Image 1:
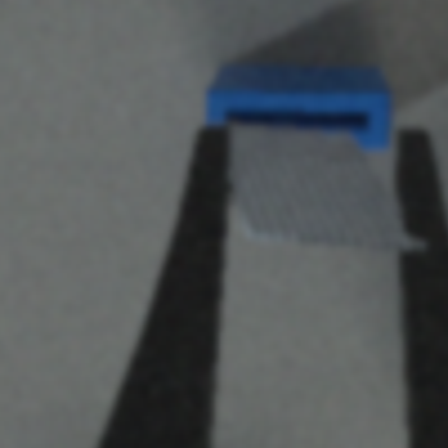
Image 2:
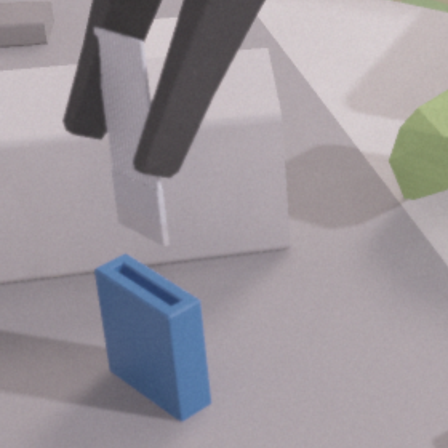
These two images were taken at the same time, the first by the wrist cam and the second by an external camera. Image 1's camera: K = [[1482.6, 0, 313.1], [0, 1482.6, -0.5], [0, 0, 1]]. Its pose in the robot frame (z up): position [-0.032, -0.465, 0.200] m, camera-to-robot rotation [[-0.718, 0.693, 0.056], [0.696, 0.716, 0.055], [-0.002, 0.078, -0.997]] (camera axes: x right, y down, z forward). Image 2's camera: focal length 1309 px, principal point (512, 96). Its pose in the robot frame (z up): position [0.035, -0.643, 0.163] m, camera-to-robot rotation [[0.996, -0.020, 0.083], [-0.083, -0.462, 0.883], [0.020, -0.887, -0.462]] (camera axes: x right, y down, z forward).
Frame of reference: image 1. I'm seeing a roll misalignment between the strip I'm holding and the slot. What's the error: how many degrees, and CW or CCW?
6° CW
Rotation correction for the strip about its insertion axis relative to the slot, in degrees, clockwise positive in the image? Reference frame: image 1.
-6
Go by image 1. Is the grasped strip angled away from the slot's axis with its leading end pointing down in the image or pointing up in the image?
up
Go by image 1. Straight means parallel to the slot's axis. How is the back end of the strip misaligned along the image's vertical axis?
Tilted down
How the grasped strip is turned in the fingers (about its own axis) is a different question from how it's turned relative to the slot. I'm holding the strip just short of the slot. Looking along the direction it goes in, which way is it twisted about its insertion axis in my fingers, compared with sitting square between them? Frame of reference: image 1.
Clockwise
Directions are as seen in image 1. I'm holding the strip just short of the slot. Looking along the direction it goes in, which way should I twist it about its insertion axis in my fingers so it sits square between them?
Counterclockwise
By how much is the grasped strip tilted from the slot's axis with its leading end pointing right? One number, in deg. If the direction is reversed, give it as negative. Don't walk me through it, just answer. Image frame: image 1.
-10
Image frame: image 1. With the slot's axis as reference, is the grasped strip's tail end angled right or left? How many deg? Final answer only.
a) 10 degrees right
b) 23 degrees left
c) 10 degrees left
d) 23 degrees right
a
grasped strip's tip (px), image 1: (280, 132)
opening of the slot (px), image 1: (298, 119)
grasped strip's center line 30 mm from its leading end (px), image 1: (327, 221)
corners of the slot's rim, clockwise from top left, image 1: (227, 110), (370, 112), (369, 128), (227, 127)
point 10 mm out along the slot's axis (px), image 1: (297, 133)
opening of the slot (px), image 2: (146, 283)
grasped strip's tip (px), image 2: (143, 233)
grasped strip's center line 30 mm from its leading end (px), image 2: (122, 67)
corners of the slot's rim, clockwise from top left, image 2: (112, 267), (122, 262), (180, 299), (171, 305)
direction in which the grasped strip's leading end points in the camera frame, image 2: [0.04, 0.96, 0.28]
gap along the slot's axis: 1.17 cm
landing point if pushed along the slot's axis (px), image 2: (150, 288)
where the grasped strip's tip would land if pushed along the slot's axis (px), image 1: (283, 115)
